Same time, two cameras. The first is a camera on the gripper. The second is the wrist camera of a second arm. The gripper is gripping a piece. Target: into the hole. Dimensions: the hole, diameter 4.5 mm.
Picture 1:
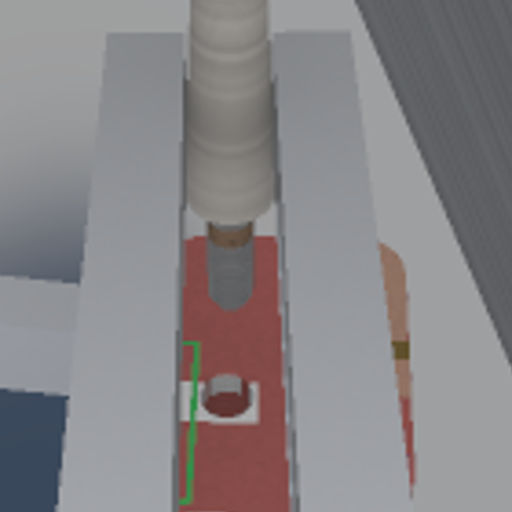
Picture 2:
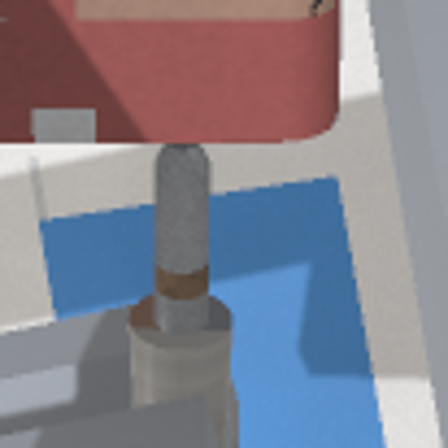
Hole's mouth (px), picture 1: (226, 394)
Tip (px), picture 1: (230, 301)
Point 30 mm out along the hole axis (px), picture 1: (225, 157)
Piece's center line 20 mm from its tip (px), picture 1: (229, 144)
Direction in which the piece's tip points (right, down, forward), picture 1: [-0.01, 0.73, 0.69]
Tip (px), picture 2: (182, 141)
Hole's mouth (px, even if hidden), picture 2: (77, 96)
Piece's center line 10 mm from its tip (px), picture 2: (181, 264)
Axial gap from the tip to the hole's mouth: 3.6 mm
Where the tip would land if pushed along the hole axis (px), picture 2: (182, 95)
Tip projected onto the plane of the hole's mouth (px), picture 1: (230, 326)

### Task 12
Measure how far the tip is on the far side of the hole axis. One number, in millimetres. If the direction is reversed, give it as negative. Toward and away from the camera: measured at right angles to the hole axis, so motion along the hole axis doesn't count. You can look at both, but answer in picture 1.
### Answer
7.3

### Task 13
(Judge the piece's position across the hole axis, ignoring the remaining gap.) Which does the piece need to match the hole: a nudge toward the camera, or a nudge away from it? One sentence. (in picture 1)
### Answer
It needs a nudge toward the camera.

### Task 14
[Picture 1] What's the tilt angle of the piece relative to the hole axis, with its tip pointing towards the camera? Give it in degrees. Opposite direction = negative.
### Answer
0

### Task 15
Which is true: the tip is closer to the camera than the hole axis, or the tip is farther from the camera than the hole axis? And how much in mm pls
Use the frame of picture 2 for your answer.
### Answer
0.2 mm farther
